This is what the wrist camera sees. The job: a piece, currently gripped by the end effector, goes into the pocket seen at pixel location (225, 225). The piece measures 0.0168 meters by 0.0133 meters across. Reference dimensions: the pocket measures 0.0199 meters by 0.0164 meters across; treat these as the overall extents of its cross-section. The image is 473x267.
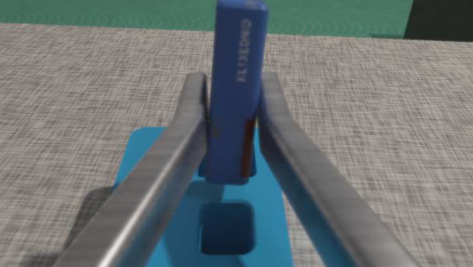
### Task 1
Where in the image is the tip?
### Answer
(226, 171)
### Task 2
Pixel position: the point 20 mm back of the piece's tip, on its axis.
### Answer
(231, 112)
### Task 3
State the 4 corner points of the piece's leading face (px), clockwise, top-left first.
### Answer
(208, 159), (243, 161), (245, 186), (207, 183)
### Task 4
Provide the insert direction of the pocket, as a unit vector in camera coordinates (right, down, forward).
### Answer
[-0.02, 0.83, 0.55]
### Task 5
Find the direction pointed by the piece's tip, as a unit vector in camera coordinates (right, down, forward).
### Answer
[-0.09, 0.92, 0.38]
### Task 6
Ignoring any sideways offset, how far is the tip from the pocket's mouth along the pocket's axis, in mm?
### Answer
10.4 mm
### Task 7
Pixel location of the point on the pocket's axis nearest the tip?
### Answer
(225, 200)
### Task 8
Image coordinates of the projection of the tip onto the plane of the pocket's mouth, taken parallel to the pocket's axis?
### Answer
(226, 196)
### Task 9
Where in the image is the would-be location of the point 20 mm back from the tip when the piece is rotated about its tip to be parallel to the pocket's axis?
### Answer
(227, 118)
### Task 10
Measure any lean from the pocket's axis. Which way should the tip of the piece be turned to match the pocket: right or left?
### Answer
Right
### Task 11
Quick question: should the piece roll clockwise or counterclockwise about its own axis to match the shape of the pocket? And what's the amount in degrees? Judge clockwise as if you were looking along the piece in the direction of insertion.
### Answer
0.1 deg counterclockwise
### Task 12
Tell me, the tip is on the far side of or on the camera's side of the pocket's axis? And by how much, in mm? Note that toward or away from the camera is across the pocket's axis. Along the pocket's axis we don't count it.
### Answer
12.2 mm to the far side
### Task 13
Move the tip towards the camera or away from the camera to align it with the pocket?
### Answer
towards
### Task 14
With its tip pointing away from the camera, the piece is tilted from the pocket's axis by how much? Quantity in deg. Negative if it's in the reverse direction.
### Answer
-11.4
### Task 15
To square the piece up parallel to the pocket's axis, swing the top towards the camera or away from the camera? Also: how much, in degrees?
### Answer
11.4 deg towards
